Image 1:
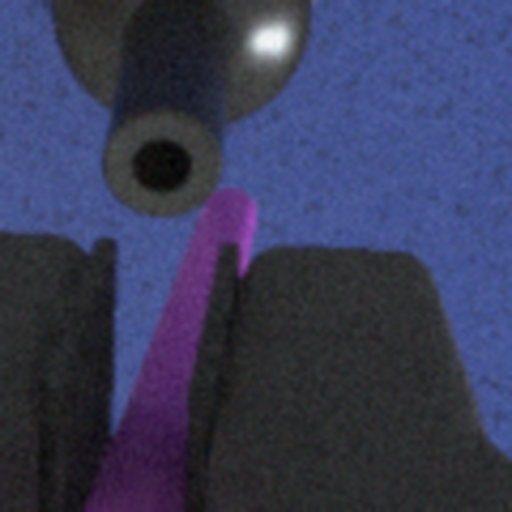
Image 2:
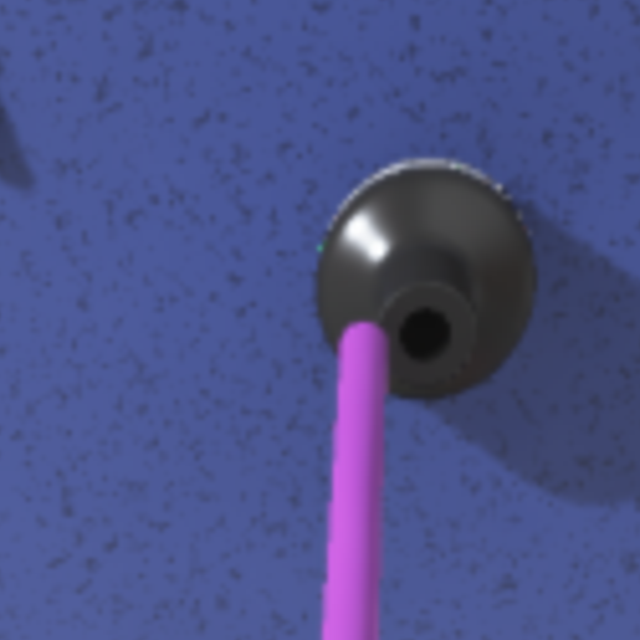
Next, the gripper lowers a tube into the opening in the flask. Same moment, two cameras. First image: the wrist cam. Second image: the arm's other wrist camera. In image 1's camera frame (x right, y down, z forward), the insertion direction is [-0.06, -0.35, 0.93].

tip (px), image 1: (229, 214)
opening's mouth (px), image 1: (161, 166)
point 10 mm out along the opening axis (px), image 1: (155, 216)
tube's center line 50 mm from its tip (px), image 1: (195, 329)
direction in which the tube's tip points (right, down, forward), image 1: [-0.05, -0.04, 1.00]
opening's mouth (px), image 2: (425, 335)
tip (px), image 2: (364, 344)
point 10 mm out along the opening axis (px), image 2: (425, 351)
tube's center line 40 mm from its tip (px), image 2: (353, 565)
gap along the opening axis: 9 mm
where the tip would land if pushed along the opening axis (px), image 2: (366, 330)
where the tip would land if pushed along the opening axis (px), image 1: (232, 170)

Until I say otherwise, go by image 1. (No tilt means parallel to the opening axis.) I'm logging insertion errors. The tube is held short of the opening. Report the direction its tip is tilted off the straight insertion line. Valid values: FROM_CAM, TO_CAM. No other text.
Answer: FROM_CAM

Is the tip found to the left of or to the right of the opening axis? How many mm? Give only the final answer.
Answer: right, 6 mm

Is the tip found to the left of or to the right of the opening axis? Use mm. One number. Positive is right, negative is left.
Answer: 6

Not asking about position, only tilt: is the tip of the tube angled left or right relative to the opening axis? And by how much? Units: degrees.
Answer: right, 3 degrees

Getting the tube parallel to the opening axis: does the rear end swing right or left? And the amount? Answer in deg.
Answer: right, 3 degrees

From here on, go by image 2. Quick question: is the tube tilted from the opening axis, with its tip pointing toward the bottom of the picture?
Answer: no

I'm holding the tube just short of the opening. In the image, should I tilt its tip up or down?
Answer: Down
